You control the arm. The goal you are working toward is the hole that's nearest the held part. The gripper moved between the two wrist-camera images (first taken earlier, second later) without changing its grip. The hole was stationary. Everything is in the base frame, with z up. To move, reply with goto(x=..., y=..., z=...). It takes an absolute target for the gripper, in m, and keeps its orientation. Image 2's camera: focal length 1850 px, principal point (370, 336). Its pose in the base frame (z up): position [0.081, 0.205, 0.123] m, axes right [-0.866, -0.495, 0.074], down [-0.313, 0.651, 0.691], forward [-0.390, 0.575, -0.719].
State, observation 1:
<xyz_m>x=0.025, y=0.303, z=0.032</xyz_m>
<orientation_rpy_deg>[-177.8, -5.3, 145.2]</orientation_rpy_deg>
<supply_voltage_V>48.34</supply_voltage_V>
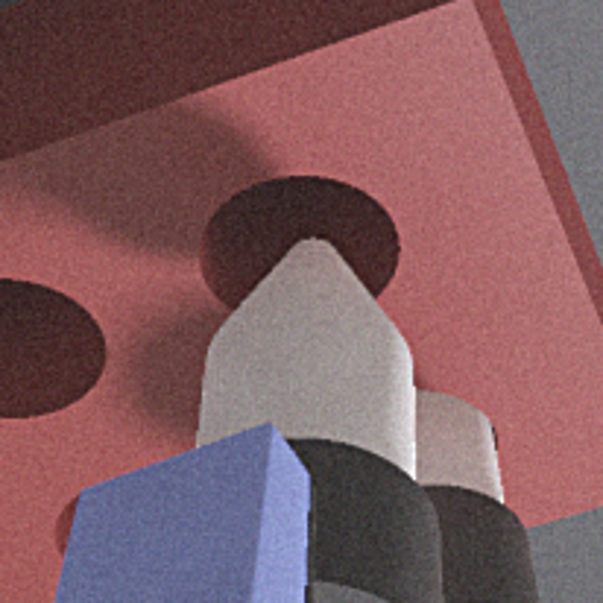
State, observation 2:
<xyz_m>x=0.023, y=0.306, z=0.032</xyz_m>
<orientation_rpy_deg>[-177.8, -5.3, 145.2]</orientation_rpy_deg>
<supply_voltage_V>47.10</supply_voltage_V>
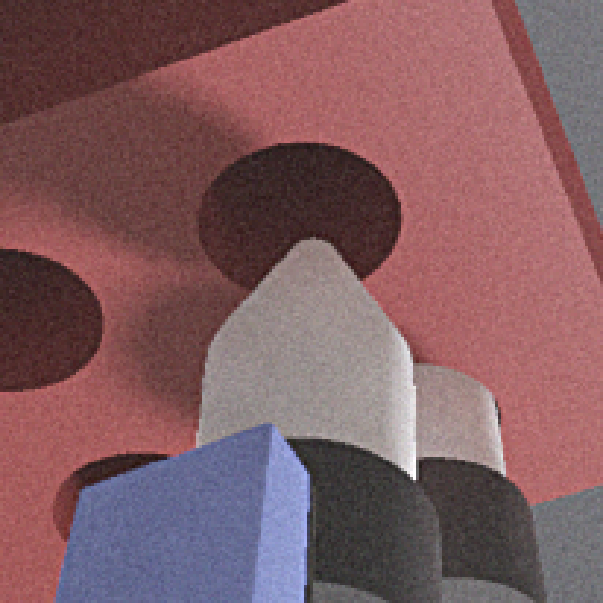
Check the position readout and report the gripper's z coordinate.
0.032
